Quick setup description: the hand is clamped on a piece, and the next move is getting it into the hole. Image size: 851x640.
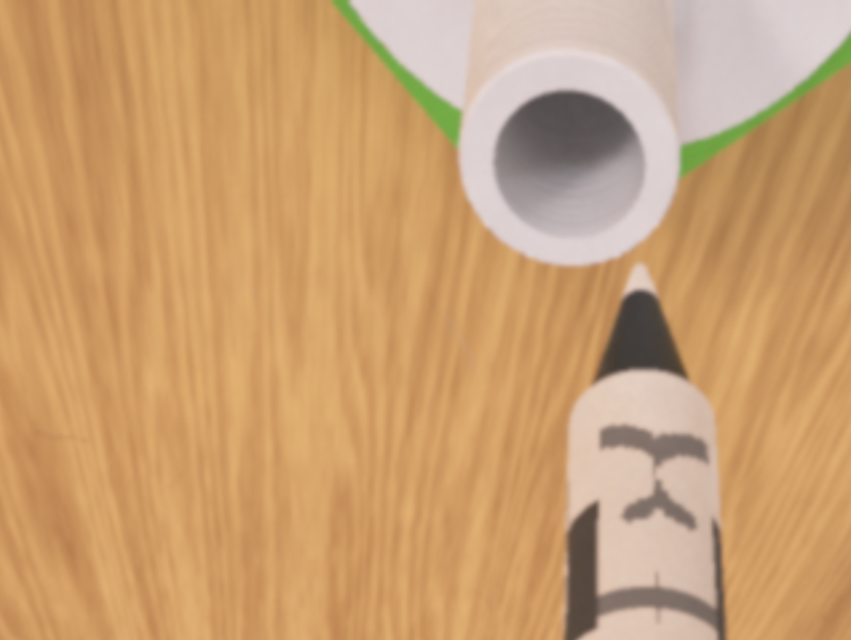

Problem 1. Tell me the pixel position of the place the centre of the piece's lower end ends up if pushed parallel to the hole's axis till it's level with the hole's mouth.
(638, 151)

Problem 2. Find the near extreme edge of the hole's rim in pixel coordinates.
(568, 89)

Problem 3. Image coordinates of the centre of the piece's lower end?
(639, 269)

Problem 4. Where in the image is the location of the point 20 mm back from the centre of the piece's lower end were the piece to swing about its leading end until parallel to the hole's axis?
(641, 403)

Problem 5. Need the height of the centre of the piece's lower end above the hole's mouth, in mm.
20.6

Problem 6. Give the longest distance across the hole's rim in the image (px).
154

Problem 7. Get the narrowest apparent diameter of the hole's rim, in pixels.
147

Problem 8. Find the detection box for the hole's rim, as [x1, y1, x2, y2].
[493, 89, 645, 238]

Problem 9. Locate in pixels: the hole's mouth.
(569, 168)

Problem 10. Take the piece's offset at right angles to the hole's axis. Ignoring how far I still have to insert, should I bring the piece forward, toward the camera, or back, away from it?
I should bring it back.

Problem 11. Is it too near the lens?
Yes

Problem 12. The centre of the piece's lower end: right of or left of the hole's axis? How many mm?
7.9 mm right

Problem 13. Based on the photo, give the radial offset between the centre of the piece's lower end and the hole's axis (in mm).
8.2
